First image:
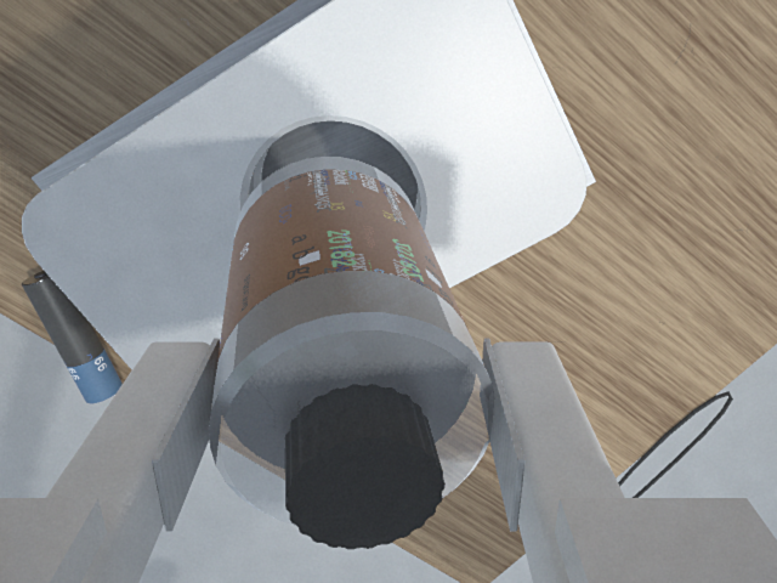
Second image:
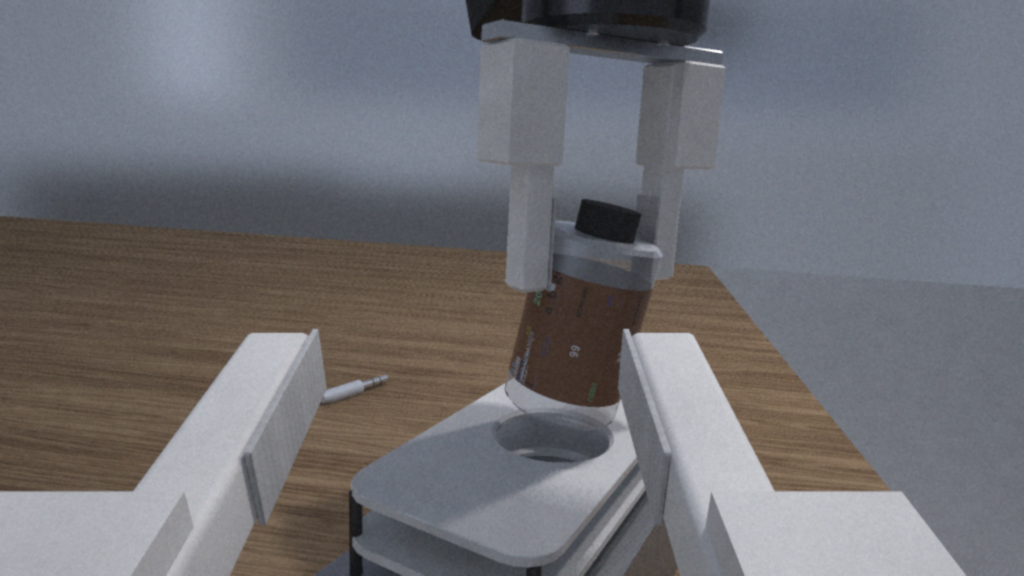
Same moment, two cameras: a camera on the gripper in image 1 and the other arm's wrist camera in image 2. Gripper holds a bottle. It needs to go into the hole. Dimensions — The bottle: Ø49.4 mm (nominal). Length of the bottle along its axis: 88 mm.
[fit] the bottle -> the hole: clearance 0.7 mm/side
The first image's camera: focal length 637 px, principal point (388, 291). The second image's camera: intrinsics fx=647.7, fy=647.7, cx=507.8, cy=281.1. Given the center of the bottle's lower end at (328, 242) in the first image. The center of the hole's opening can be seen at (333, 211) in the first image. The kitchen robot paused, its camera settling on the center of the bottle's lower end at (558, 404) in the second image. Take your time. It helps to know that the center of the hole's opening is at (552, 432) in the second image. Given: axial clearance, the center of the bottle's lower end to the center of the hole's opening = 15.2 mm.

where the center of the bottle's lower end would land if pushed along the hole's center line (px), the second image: (556, 436)
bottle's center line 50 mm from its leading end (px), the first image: (344, 350)
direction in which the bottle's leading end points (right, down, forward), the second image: [-0.22, 0.95, 0.23]
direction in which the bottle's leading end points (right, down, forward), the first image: [-0.15, -0.51, 0.85]
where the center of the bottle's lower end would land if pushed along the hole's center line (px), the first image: (332, 223)
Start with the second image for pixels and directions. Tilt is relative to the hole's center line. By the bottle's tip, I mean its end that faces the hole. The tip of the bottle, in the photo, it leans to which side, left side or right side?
left
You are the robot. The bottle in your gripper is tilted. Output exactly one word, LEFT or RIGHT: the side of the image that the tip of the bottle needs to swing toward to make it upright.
RIGHT
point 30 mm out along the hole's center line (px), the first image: (324, 248)
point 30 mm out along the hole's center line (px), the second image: (556, 368)
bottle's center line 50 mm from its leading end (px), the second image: (587, 295)
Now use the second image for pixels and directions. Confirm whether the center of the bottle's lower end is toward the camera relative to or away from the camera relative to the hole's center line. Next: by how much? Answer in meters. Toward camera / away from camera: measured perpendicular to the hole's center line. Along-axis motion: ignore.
toward, 0.003 m
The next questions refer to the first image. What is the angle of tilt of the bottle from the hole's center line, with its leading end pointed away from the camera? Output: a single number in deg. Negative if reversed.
-4
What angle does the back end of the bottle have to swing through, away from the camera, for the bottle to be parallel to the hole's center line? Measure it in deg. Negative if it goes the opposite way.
-4
